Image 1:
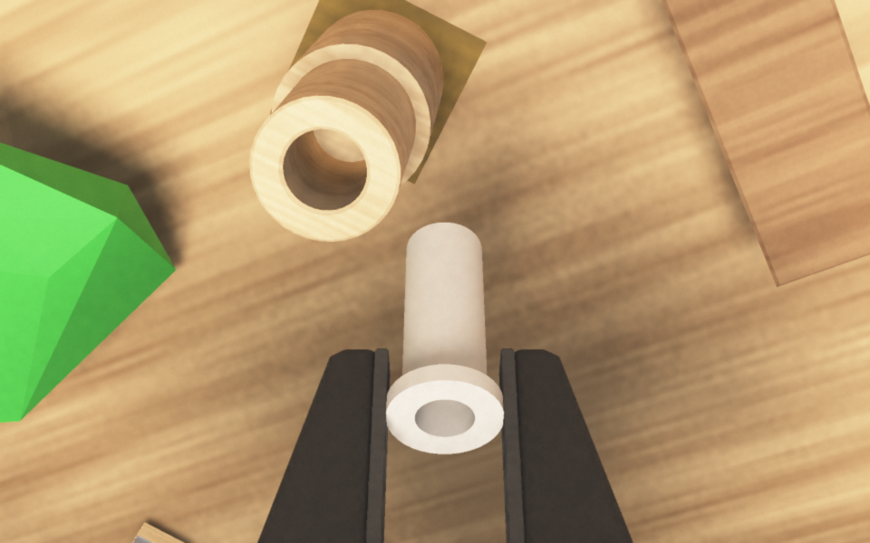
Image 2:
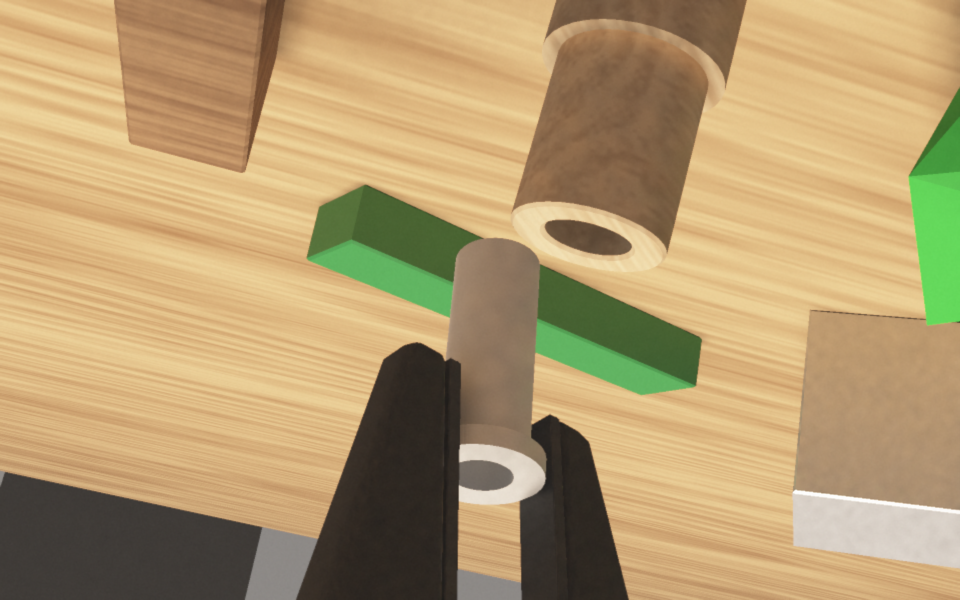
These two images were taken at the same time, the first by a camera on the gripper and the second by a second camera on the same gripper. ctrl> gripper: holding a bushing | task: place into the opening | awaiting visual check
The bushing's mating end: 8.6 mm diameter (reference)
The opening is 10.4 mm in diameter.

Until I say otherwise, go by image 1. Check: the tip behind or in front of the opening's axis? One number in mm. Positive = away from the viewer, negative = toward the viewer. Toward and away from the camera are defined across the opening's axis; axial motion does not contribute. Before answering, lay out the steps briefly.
Image 1: tip at (444, 250), opening at (324, 171)
Image 2: tip at (497, 264), opening at (587, 240)
Let g be the gap along the axis, d the offset away from image 1's camera, and s the offset to the right in image 1
s ≈ 16.4 mm
In image 1 it looks 1.1 mm out along the axis: 0.34 g + 0.92 d - 0.17 s = 1.1
In image 2 it looks 4.6 mm out along the axis: 0.94 g - 0.18 d - 0.3 s = 4.6
Solving: g = 10.2 mm, d = 0.5 mm
Answer: +0.5
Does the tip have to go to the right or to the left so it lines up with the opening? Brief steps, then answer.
Tip at (444, 250), opening at (324, 171)
Gap along the axis ≈ 10.3 mm
Pushed straight in, it lands at (449, 220)
Its miss has a component of 134.1 px to the right
Scale that way ≈ 8.19 px/mm
Offset = 134.1 / 8.19 = 16.4 mm
Answer: left
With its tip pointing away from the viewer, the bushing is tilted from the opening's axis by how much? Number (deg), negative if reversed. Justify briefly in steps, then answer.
Tip at (444, 250)
20 mm back along its center line: (444, 385)
If it were straight, that would be at (431, 325)
The difference has a component of 59.0 px away from the viewer
At about 9.04 px/mm, that's 59.0 / 9.04 = 6.5 mm
Its rear end leans asin(6.5 / 20) = 19° that way, so its tip points toward the viewer
Answer: -19
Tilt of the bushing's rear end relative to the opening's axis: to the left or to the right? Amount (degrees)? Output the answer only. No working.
10 deg right
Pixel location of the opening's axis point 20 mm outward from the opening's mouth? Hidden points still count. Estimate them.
(292, 228)
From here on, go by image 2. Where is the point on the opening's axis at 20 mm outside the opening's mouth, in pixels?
(543, 404)
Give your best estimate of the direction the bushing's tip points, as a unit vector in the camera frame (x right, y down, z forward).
[0.07, -0.81, 0.58]
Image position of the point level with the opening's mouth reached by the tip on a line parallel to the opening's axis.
(523, 174)
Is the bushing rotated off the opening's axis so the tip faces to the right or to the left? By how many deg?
10 deg left
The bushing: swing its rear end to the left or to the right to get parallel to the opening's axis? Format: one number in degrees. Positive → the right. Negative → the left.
-10
